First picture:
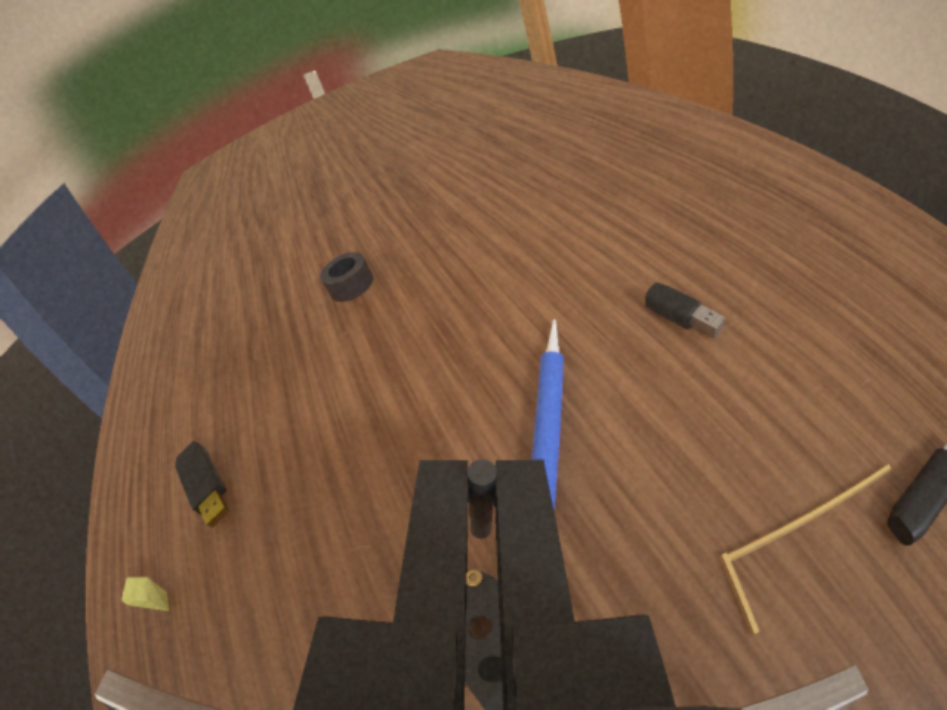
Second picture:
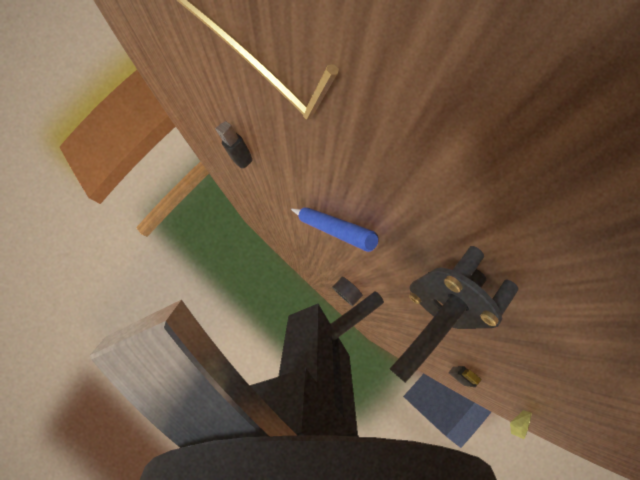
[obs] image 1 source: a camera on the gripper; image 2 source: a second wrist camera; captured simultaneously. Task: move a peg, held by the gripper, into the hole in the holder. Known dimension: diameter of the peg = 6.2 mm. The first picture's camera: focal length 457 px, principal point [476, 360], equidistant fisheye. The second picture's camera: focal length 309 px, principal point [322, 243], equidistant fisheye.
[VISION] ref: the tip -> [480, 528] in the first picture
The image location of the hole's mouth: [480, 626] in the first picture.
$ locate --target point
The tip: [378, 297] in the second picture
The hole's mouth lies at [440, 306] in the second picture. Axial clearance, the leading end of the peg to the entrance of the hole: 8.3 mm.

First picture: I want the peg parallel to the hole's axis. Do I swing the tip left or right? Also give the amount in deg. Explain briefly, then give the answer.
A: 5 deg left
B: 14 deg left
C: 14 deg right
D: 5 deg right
Tip at [480, 528]
30 mm back along its center line: [481, 487]
If it were straight, that would be at [450, 486]
The difference has a component of 30.3 px right
At about 4.23 px/mm, that's 30.3 / 4.23 = 7.2 mm
Its tail end leans asin(7.2 / 30) = 14° that way, so its tip points left
Answer: C
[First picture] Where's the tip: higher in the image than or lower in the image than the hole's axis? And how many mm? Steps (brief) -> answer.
Tip at [480, 528], hole at [480, 626]
Gap along the axis ≈ 8.3 mm
Pushed straight in, it lands at [487, 537]
Its miss has a component of 89.2 px up in the image
Scale that way ≈ 3.23 px/mm
Offset = 89.2 / 3.23 = 27.6 mm
Answer: 27.6 mm higher
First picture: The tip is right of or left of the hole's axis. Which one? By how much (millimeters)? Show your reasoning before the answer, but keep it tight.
Tip at [480, 528], hole at [480, 626]
Gap along the axis ≈ 8.3 mm
Pushed straight in, it lands at [487, 537]
Its miss has a component of 7.6 px right
Scale that way ≈ 3.37 px/mm
Offset = 7.6 / 3.37 = 2.3 mm
Answer: 2.3 mm right
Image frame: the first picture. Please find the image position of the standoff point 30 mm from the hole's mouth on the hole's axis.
[448, 610]
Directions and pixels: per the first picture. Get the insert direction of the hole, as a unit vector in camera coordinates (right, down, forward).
[0.24, 0.64, 0.73]
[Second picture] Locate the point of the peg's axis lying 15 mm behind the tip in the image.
[349, 319]
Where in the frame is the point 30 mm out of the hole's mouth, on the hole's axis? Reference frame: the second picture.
[382, 373]
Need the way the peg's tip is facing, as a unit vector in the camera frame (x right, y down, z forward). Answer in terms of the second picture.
[0.81, -0.53, 0.27]
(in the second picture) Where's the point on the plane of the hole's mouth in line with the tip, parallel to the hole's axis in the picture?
[392, 282]
